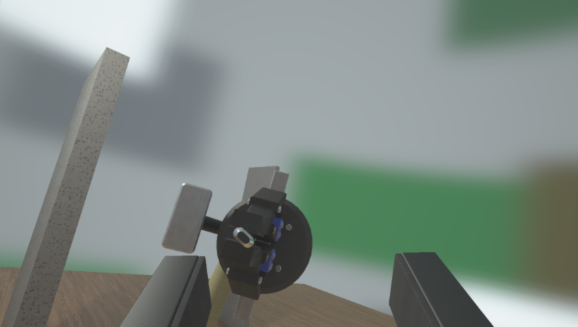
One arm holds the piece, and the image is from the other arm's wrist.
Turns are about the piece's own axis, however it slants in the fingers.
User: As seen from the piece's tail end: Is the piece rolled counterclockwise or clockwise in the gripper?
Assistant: counterclockwise
